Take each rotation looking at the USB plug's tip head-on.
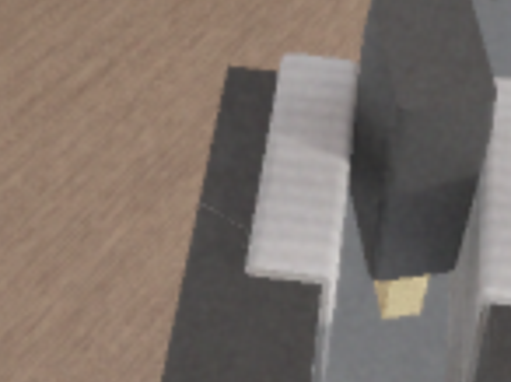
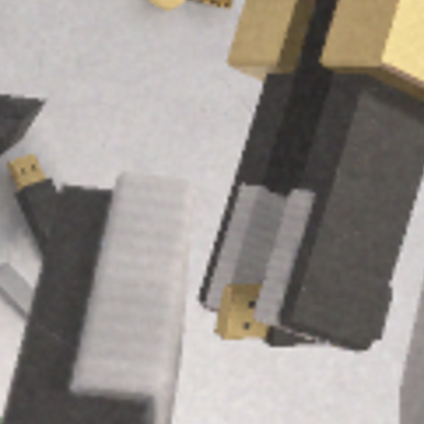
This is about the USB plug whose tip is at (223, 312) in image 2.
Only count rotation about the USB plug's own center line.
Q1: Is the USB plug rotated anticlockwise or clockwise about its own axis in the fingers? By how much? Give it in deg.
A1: 16 deg clockwise
